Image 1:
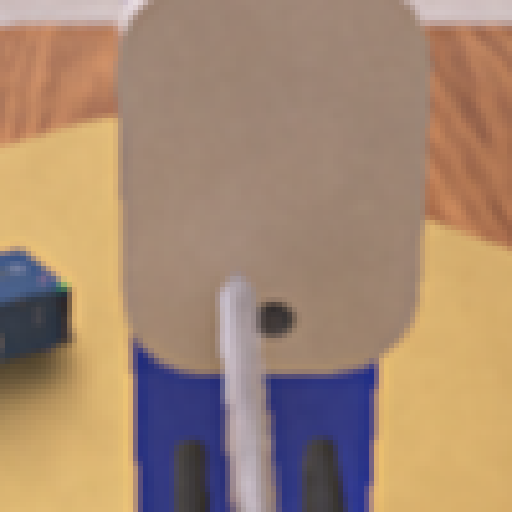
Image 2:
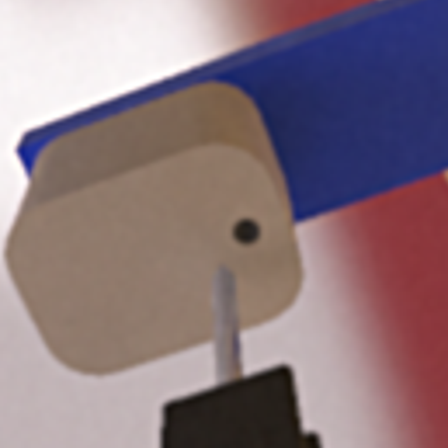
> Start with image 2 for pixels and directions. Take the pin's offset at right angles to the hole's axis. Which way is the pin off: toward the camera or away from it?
Away from the camera, 7.3 mm.

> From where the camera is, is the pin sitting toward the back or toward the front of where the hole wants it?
back

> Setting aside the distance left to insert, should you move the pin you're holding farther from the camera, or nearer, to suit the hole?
Nearer

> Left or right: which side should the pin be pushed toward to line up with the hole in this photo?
right

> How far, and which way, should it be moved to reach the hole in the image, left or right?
5.8 mm right

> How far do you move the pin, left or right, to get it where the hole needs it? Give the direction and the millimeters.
5.8 mm right
